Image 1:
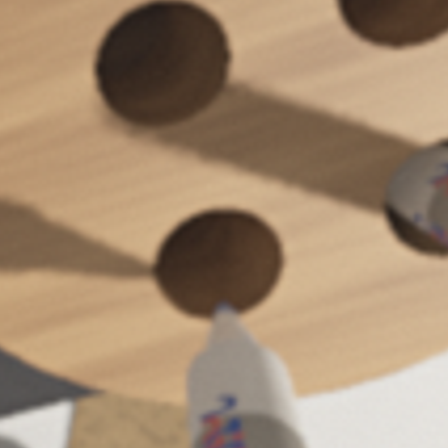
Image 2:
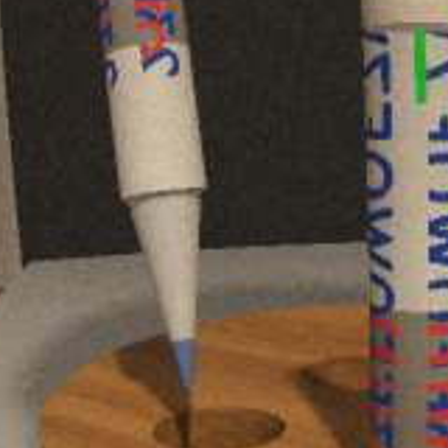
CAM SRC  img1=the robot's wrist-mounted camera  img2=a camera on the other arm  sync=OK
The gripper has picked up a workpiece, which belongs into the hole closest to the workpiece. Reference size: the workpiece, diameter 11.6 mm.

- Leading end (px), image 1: [223, 306]
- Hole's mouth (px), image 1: [218, 265]
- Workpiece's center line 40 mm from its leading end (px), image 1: [245, 432]
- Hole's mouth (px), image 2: [218, 428]
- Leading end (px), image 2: [188, 387]
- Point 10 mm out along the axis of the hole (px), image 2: [215, 360]
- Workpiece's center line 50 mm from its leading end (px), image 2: [143, 29]
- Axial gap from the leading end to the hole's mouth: 6.7 mm
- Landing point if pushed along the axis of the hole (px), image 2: [191, 432]
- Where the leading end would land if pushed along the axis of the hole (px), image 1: [210, 288]

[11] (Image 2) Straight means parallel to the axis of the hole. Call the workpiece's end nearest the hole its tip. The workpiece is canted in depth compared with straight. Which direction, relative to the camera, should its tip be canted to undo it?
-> Away from the camera

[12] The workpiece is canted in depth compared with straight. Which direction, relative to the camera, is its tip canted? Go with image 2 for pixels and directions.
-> Toward the camera

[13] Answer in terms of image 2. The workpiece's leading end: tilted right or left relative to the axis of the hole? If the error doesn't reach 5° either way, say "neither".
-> neither

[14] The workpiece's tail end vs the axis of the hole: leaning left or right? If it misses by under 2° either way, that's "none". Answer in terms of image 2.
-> Left

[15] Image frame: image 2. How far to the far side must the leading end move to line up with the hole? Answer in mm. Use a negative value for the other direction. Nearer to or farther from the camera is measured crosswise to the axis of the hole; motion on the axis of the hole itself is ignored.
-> +1.0

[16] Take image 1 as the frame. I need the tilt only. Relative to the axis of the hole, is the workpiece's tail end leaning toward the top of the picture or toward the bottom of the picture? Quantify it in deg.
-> Up, 1°
